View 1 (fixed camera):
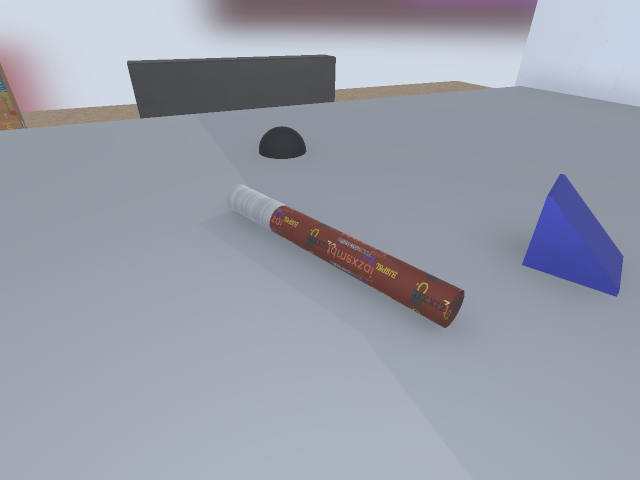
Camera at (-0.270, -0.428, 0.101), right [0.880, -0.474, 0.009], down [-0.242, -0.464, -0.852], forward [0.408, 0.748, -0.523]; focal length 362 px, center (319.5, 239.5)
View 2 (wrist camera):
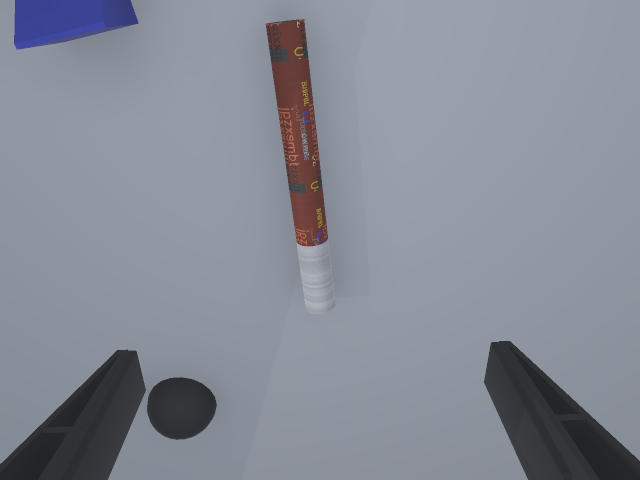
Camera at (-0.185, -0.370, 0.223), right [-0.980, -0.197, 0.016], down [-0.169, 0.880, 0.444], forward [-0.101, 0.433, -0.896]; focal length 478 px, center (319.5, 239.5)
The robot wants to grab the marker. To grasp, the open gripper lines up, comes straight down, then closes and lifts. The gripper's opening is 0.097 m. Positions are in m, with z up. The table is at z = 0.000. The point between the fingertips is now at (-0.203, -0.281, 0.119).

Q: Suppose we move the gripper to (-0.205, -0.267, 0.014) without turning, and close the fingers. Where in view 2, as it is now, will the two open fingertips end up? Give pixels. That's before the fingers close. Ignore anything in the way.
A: (212, 245) and (410, 240)

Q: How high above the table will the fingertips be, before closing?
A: 0.014 m

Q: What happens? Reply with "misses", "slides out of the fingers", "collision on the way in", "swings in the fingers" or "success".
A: slides out of the fingers

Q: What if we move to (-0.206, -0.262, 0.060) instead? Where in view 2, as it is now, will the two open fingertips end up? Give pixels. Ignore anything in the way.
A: (194, 306) and (431, 300)

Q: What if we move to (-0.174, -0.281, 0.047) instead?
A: (124, 239) and (362, 234)

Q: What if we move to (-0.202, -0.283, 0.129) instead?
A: (123, 389) and (495, 380)
